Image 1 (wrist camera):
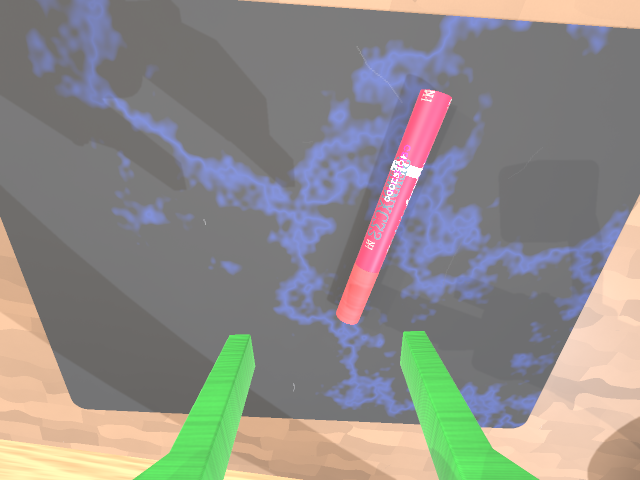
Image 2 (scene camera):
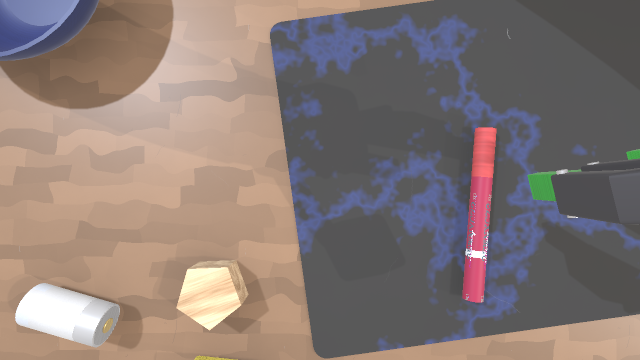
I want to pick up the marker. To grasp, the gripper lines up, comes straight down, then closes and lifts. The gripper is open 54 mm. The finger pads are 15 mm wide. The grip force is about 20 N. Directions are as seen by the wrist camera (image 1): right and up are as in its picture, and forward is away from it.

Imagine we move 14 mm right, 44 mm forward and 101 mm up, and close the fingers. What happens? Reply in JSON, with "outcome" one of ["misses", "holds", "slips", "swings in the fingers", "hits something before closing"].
{"outcome": "hits something before closing"}

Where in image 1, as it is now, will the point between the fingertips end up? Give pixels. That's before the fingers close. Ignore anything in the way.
(351, 122)

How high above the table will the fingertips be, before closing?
7 mm
